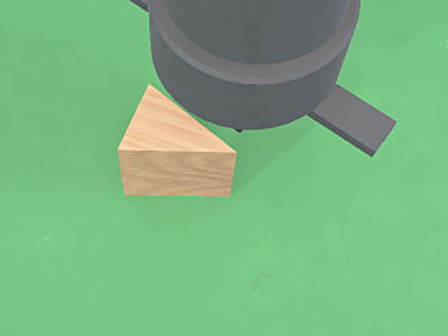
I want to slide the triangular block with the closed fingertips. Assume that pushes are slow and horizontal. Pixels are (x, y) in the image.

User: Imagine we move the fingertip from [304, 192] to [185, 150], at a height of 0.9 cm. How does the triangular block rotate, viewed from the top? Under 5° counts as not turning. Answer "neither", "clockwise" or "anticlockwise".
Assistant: neither
